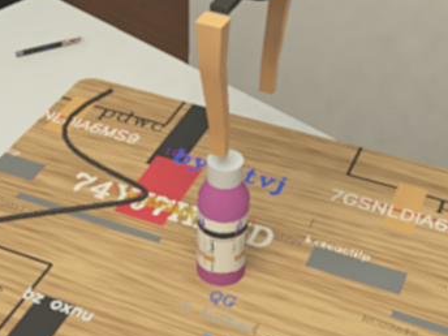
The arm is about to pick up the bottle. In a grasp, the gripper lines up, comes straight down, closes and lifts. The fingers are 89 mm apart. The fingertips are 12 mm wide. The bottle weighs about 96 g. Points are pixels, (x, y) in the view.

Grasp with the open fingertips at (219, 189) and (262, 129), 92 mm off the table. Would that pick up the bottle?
No
